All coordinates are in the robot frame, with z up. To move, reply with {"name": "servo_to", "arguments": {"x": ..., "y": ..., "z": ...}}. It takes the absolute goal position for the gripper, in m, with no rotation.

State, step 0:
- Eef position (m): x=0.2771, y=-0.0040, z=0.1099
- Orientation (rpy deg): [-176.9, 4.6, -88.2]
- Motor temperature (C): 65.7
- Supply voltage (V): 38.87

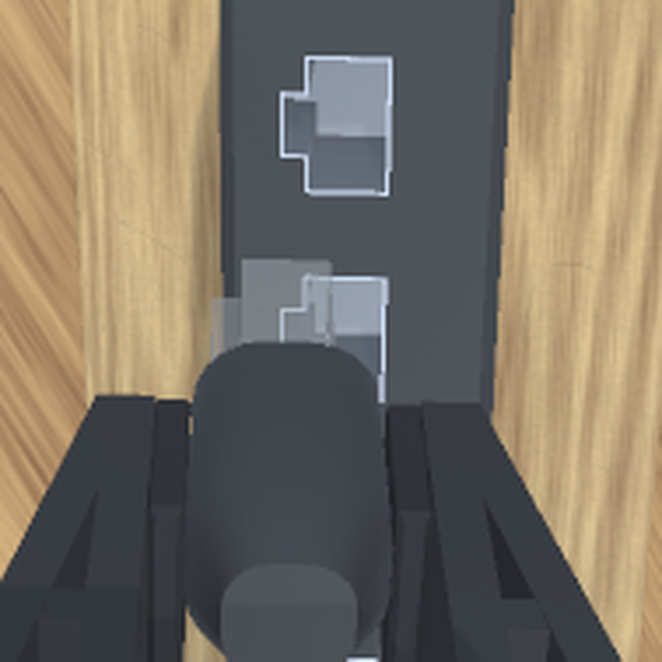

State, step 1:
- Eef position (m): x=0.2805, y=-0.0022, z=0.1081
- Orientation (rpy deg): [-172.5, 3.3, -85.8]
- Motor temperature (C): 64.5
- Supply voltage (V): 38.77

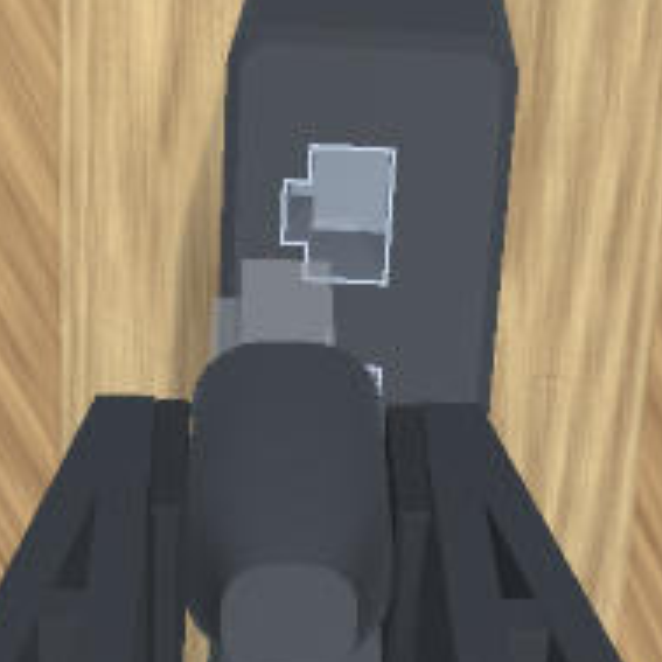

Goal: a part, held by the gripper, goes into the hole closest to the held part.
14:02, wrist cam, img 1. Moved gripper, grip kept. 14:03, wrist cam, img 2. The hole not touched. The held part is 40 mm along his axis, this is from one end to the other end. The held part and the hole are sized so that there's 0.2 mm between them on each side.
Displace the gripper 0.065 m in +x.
{"name": "servo_to", "arguments": {"x": 0.3455, "y": -0.0022, "z": 0.1081}}

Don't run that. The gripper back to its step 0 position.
{"name": "servo_to", "arguments": {"x": 0.2771, "y": -0.0040, "z": 0.1099}}
